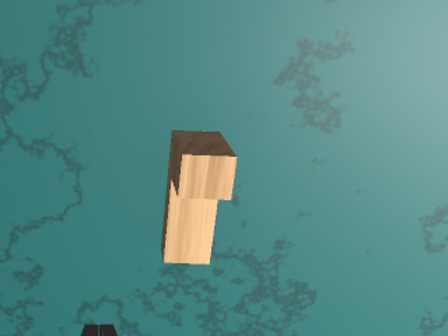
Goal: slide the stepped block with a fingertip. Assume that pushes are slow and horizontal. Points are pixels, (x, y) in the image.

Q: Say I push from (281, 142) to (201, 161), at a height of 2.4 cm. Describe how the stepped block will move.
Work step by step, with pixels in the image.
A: In the image, it goes mostly left.
The center of mass is at (194, 188). Projected to the push's height, it's at (197, 196).
The push's line passes above the center of mass.
Pushing left, above the center of mass, turns it counterclockwise.
Answer: It slides, and turns counterclockwise by about 25° (seen from above).
